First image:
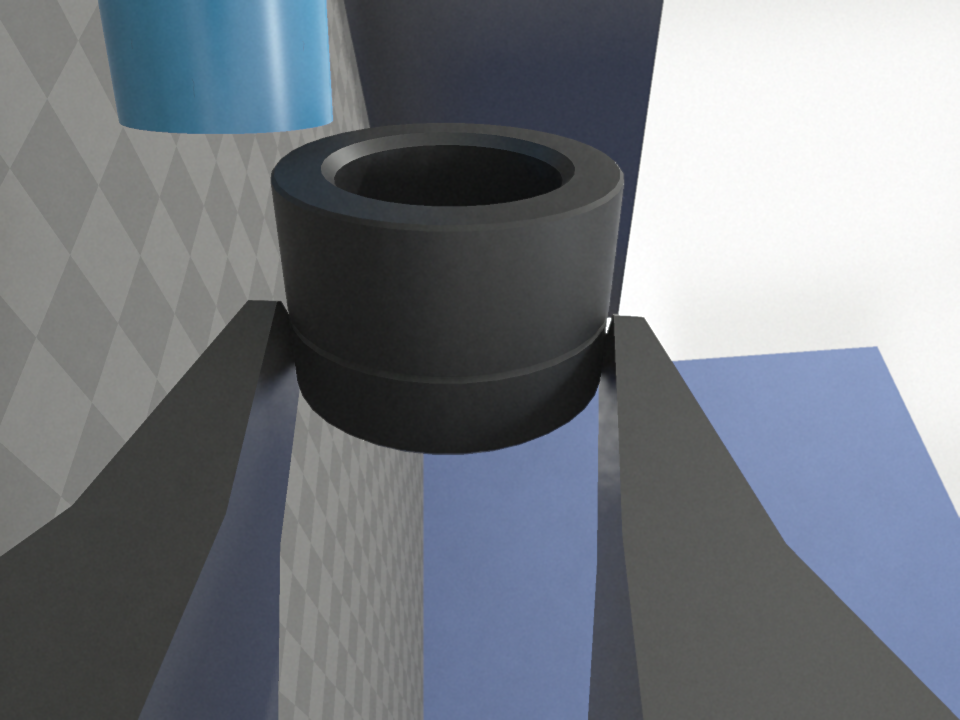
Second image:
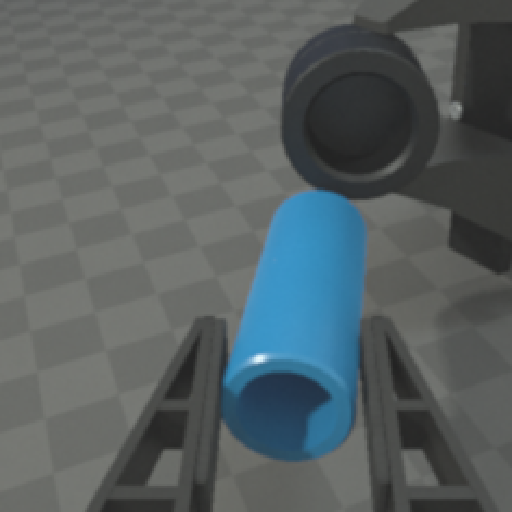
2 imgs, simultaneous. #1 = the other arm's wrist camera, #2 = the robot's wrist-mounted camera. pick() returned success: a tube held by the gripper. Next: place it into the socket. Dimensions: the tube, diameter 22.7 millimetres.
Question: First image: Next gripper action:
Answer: Swing the tube's back end 6.0° towards the camera, pivoting on its tip. Move the tube 22.4 mm right and 14.9 mm towards the camera. Then guide it straight in.
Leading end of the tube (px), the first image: x=230, y=119
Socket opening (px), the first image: x=448, y=163
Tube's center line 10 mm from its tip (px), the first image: x=219, y=21
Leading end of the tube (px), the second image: x=318, y=234
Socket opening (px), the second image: x=360, y=128
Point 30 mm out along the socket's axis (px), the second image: x=372, y=185
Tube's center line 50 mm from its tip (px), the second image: x=294, y=367
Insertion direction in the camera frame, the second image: [0.00, -0.47, 0.88]
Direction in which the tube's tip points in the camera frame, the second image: [0.11, -0.47, 0.88]
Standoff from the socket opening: 1.6 mm
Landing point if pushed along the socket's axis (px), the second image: x=318, y=231
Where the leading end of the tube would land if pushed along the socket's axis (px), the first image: x=232, y=133
